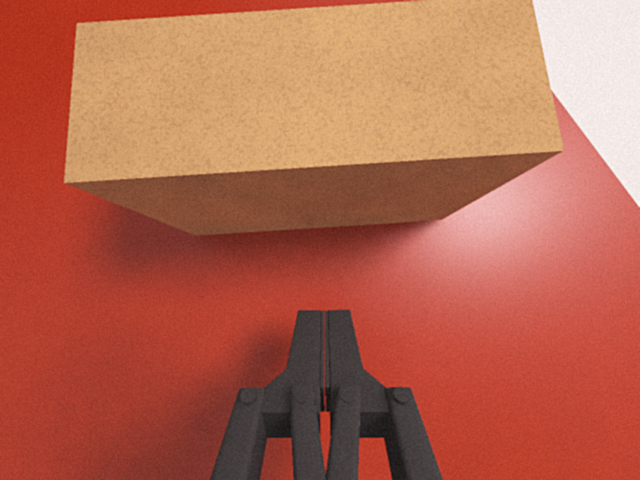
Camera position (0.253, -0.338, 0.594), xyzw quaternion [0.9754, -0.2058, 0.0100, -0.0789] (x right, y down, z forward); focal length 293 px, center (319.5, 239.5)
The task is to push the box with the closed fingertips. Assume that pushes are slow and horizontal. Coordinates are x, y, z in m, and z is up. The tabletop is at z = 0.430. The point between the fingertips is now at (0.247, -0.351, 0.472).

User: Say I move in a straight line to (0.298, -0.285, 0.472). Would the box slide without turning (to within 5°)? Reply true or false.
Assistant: false

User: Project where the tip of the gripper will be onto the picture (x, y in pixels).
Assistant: (367, 135)

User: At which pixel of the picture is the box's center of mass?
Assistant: (313, 150)

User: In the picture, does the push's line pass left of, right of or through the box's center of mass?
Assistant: Right of it
